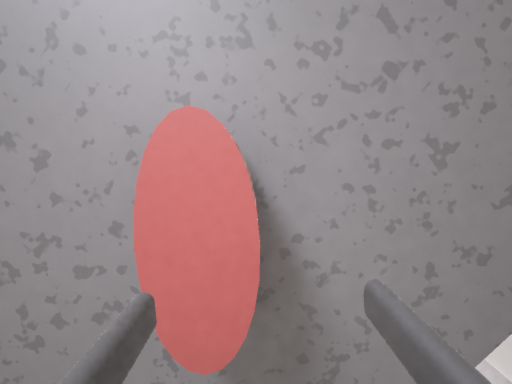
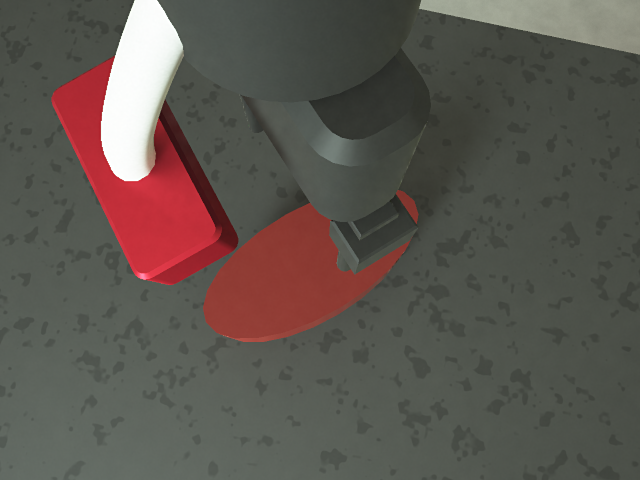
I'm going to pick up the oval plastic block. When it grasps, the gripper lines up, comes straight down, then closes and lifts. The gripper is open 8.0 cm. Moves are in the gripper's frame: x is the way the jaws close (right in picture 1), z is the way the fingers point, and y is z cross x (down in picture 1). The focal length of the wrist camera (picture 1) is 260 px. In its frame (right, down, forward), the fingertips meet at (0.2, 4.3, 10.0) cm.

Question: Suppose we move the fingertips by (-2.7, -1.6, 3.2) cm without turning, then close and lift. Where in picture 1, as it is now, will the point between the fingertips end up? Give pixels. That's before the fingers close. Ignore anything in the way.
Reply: (202, 243)

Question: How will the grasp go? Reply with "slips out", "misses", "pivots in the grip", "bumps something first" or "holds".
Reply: holds

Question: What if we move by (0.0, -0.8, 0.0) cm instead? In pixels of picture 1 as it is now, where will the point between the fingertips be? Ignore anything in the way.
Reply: (259, 283)

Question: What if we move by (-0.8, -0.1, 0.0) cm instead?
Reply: (238, 304)

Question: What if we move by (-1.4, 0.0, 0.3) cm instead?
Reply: (225, 301)

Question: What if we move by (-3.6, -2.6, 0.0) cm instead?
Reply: (159, 243)
